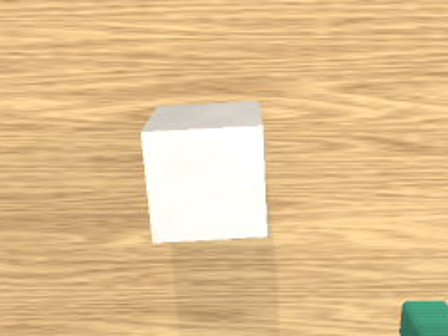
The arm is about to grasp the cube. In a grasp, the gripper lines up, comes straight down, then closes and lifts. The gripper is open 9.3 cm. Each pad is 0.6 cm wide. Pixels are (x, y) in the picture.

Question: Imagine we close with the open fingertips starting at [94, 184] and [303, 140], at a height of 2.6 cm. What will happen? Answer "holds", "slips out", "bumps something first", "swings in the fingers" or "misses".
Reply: holds
